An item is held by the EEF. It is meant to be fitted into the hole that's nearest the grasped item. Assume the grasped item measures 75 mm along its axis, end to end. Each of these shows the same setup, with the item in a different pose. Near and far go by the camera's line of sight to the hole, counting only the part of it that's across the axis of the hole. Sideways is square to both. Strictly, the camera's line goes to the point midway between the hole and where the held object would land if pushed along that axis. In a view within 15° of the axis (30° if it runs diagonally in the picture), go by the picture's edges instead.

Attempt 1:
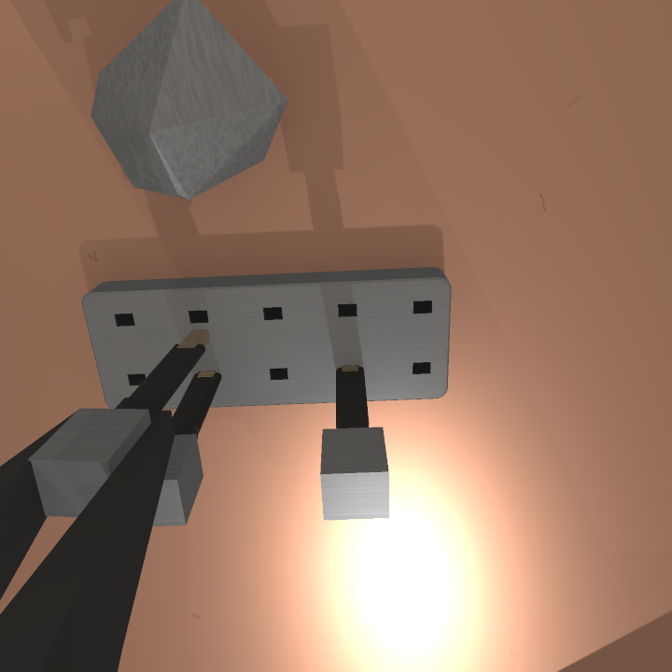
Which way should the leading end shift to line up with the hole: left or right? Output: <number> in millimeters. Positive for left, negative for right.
3.6

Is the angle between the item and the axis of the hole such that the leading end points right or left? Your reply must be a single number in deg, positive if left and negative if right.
-4

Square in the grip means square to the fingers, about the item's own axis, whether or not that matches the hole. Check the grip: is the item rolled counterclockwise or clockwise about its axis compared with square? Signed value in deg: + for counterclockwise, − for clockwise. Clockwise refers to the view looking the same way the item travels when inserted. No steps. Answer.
2

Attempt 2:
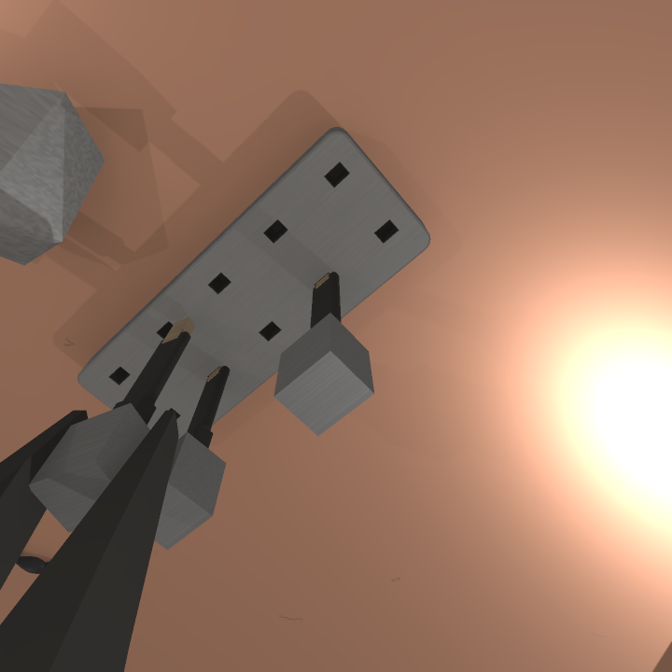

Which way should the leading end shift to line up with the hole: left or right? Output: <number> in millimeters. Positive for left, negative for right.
3.5

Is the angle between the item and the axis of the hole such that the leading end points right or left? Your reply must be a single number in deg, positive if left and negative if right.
-1

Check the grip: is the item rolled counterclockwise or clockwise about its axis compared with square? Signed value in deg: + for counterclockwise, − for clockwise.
23

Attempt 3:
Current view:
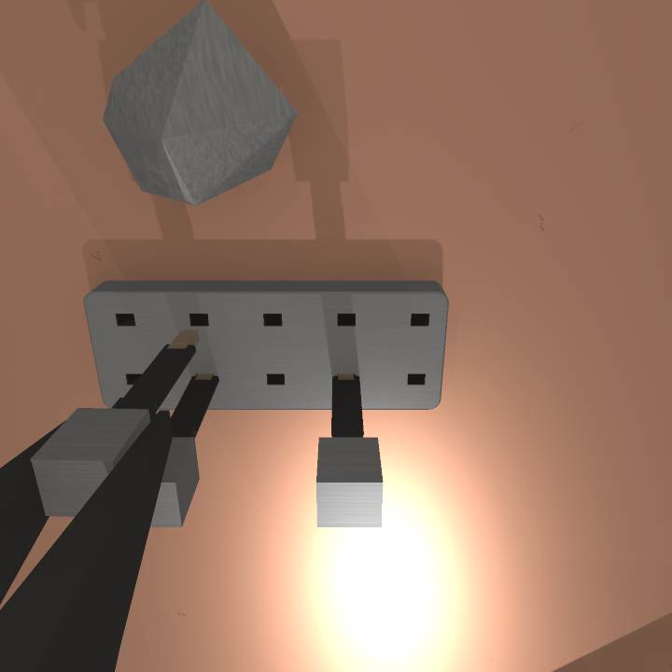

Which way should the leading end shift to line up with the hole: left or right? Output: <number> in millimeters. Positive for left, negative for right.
-0.7

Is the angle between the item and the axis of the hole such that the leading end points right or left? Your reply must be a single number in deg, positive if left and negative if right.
-2

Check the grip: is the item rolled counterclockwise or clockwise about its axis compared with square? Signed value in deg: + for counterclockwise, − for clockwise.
0

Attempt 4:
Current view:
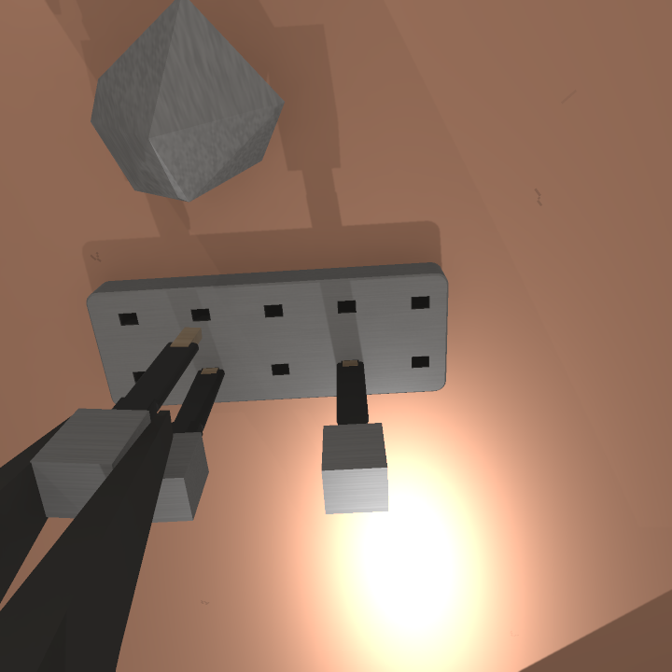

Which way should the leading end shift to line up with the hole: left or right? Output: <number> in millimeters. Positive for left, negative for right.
0.7

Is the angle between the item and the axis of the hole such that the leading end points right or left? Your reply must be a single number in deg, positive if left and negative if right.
-3

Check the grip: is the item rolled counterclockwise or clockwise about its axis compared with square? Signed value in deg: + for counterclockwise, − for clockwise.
0

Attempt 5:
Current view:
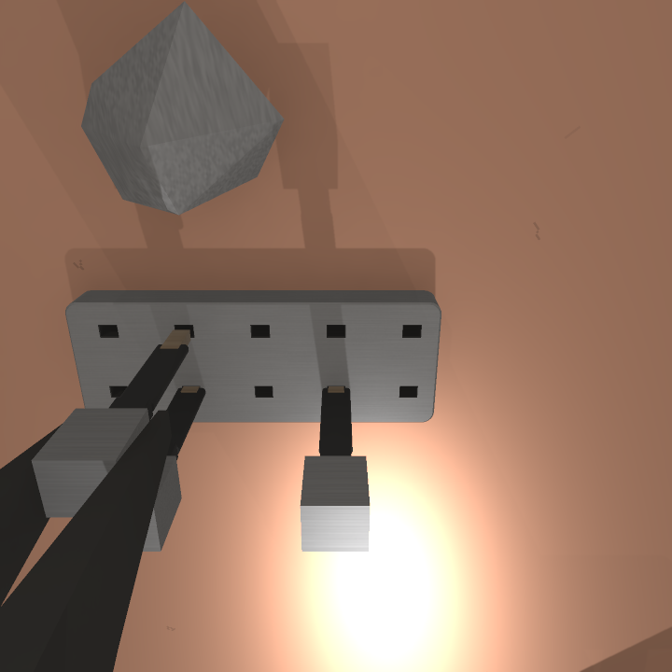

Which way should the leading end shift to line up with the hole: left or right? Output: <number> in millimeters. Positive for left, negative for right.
0.0

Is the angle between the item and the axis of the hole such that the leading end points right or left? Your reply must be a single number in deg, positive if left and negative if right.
0

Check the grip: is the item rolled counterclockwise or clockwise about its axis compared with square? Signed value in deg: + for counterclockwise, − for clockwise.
0

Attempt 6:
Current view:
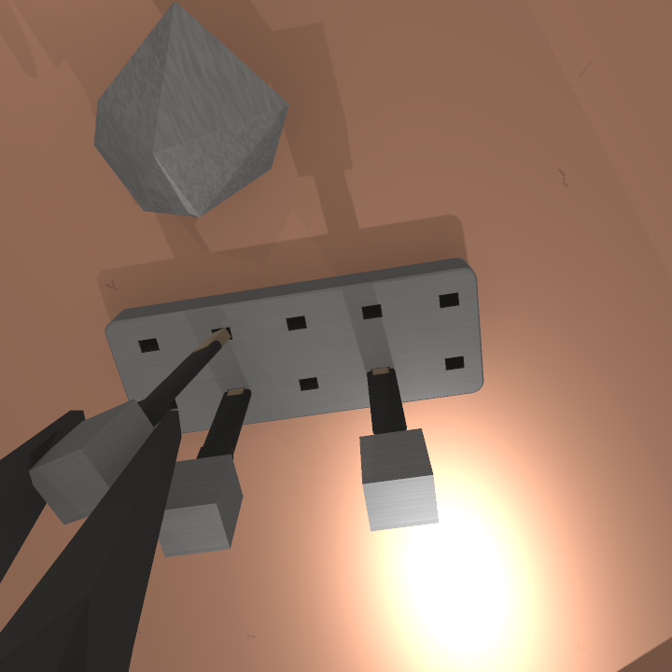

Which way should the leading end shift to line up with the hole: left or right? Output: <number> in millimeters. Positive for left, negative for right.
0.0

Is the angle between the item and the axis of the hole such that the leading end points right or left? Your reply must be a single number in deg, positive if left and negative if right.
-9

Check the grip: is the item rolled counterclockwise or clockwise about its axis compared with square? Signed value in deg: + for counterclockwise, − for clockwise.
28

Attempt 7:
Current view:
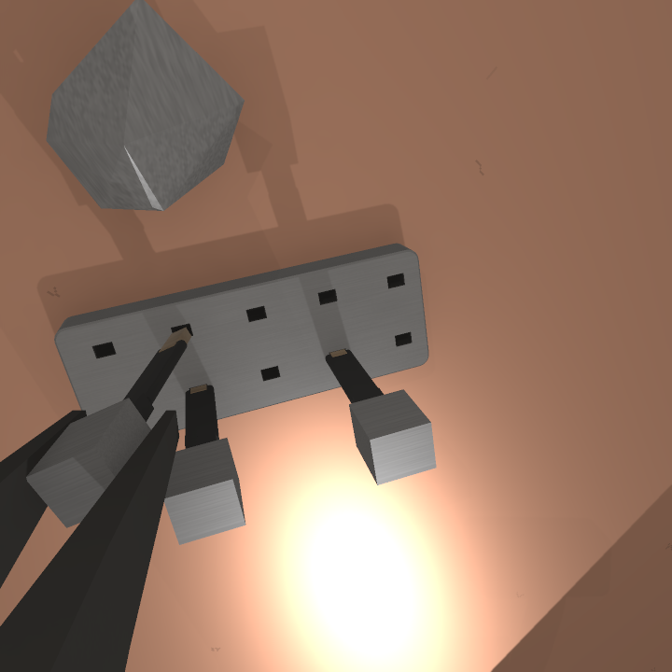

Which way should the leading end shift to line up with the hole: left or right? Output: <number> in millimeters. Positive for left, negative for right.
-0.1

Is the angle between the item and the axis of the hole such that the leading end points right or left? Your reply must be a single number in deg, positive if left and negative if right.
-14

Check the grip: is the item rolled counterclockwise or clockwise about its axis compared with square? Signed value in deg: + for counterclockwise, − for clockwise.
25

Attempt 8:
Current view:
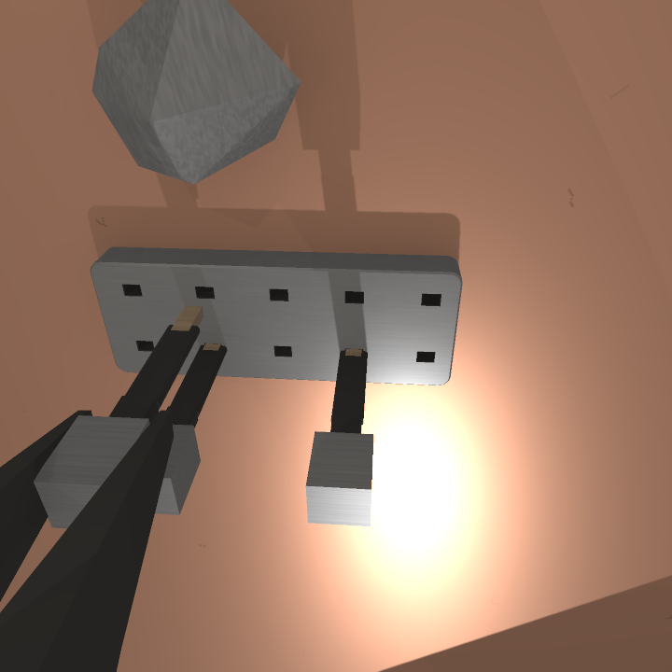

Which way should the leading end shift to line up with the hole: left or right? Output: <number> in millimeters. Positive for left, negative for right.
0.1

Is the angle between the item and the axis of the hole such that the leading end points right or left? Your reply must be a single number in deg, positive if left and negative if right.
0

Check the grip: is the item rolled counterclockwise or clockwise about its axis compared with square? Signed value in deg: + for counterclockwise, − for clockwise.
0
